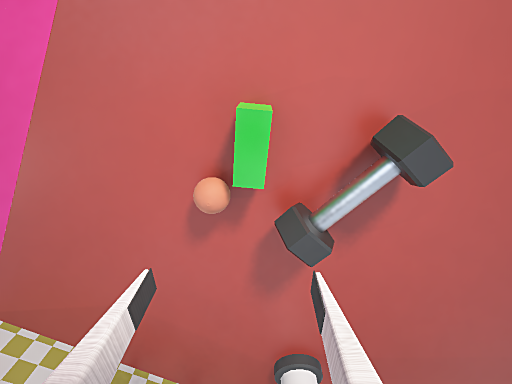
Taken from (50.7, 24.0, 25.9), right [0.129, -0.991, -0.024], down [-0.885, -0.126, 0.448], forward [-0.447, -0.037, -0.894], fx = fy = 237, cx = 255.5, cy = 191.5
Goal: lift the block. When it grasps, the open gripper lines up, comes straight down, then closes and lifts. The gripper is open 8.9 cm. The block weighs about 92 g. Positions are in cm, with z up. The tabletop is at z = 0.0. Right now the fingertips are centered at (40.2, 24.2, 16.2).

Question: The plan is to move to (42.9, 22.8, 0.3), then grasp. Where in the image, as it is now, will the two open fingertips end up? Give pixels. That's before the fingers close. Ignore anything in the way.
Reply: (223, 152) and (303, 152)

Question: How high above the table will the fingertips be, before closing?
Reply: 0.3 cm

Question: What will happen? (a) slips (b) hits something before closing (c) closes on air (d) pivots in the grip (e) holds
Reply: e

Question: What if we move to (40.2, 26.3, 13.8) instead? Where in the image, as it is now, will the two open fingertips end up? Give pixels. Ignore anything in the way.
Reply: (137, 246) and (273, 248)

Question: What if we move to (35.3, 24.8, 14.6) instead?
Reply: (159, 310) and (283, 312)

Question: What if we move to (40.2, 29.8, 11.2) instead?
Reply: (106, 218) and (225, 219)

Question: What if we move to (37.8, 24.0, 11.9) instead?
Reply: (181, 257) and (296, 259)
